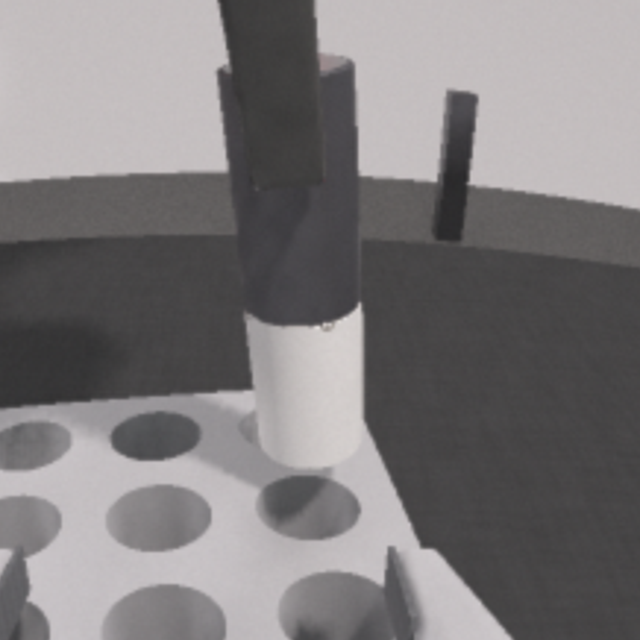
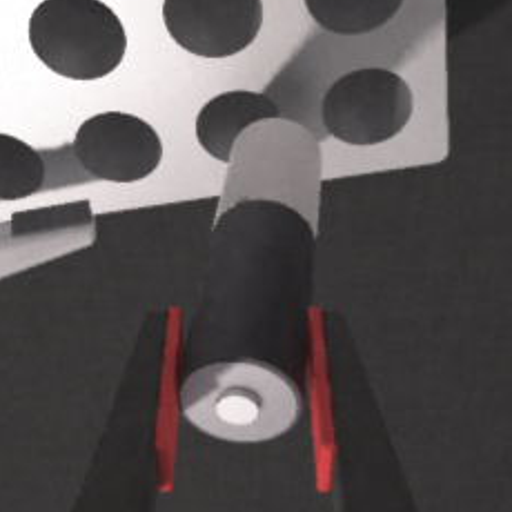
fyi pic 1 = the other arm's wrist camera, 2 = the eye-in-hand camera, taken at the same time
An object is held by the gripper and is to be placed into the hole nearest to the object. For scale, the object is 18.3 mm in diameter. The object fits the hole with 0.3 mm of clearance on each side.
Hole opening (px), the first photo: x=308, y=506
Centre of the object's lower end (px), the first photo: x=310, y=436
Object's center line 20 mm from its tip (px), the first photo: x=305, y=341
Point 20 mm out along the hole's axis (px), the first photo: x=314, y=409
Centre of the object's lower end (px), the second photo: x=276, y=157
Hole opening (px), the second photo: x=240, y=128
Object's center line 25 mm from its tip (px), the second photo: x=264, y=232
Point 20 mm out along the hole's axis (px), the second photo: x=240, y=190
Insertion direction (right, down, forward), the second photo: [0.00, -0.71, 0.71]
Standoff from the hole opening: 10.0 mm
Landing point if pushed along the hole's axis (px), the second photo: x=275, y=128
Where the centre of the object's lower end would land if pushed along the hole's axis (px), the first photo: x=307, y=481

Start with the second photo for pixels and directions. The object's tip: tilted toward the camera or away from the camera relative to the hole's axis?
Away

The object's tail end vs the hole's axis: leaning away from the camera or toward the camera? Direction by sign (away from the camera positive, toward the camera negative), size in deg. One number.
-5.7

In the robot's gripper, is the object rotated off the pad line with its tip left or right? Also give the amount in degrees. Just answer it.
6.5° right

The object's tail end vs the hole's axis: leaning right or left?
Left

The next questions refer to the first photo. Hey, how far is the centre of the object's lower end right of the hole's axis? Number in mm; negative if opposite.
-0.4

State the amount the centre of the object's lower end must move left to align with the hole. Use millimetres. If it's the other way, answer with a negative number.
-0.4
